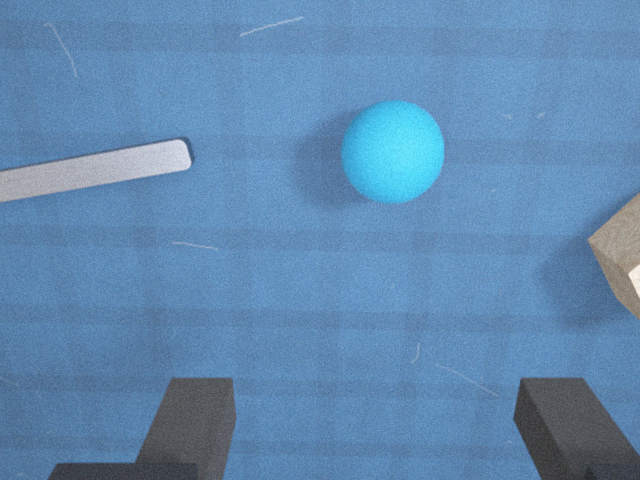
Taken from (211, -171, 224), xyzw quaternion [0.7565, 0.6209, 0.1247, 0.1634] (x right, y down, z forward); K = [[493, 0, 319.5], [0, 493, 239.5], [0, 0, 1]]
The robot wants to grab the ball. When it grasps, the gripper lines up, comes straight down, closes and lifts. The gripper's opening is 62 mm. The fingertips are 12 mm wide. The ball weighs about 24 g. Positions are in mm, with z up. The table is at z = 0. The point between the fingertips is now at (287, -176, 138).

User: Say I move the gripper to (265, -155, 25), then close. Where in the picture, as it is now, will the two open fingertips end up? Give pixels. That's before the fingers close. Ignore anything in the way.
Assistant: (316, 156) and (468, 155)

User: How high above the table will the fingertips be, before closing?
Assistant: 25 mm

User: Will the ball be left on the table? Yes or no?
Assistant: No
